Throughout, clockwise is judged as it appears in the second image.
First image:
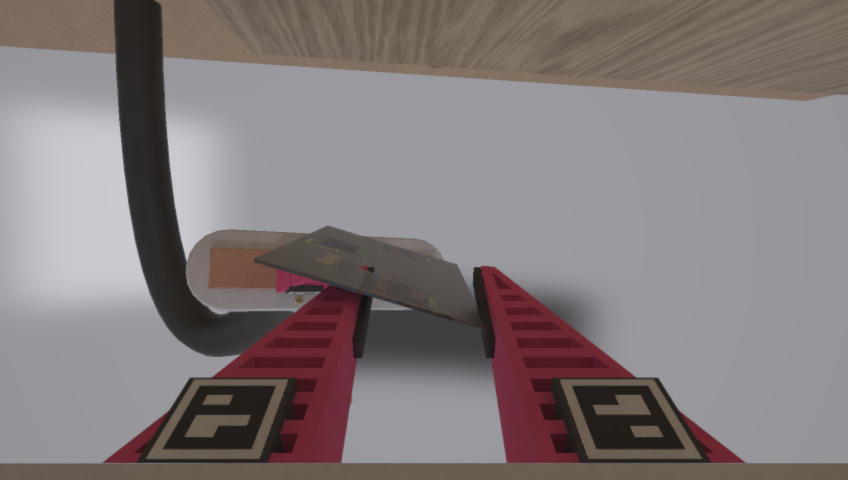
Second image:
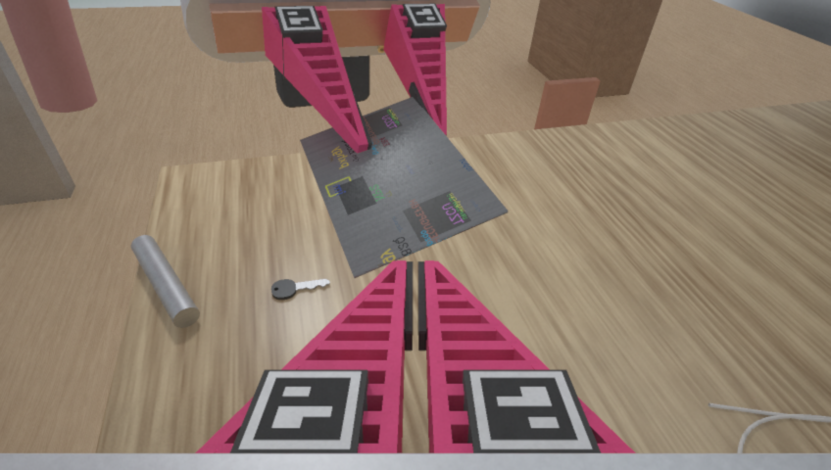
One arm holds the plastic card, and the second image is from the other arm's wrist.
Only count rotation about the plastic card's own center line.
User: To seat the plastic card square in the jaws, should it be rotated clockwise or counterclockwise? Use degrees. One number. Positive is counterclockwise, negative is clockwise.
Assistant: -17
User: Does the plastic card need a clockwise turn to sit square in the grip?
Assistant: yes
